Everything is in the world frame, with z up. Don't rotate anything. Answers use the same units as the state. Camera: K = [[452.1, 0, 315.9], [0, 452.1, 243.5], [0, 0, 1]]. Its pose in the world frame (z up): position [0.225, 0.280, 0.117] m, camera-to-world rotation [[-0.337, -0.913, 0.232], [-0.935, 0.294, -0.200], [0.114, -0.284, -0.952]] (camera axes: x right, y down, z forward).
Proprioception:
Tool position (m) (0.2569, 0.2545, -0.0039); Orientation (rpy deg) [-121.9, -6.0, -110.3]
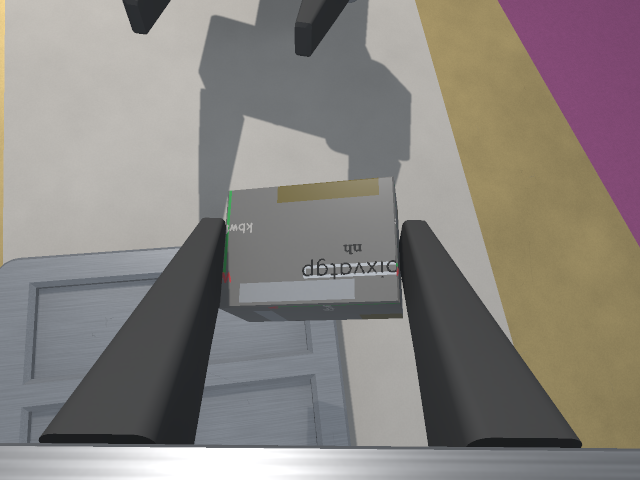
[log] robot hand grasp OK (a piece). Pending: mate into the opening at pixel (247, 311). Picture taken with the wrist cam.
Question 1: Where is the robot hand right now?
(0.2569, 0.2545, -0.0039)
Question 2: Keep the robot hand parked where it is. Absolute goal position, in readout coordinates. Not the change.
(0.2569, 0.2545, -0.0039)
